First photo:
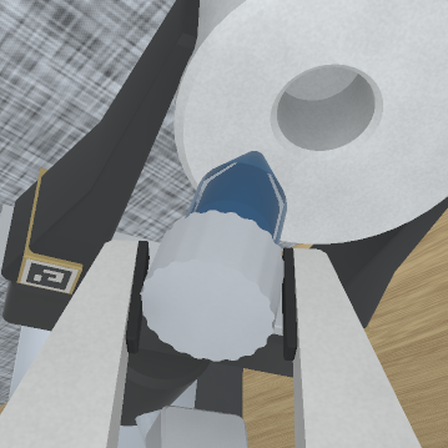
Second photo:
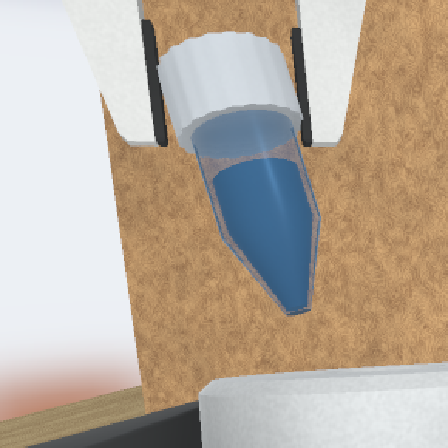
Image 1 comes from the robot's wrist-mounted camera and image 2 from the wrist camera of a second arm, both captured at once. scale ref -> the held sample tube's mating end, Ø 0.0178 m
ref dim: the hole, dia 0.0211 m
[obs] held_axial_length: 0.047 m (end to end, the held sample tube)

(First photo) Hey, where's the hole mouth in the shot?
(326, 115)

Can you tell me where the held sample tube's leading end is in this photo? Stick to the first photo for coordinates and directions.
(254, 160)

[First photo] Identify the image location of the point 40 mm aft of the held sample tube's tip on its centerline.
(215, 284)

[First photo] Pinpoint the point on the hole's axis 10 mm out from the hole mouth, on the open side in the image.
(331, 145)

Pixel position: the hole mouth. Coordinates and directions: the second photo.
(385, 368)

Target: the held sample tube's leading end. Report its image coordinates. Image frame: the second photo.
(298, 312)

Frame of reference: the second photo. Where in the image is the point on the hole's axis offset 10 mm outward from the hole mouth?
(382, 317)

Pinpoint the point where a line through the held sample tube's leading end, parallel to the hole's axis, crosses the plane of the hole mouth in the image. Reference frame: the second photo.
(302, 374)

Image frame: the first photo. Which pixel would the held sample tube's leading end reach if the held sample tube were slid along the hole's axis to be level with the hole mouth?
(252, 126)

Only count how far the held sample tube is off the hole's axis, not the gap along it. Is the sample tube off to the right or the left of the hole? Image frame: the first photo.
It's off to the left.

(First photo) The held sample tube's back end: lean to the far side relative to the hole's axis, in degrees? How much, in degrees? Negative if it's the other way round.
-10.2

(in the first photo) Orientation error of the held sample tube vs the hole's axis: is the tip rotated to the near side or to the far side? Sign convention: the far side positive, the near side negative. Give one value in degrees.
+10.2

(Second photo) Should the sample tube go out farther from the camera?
Yes
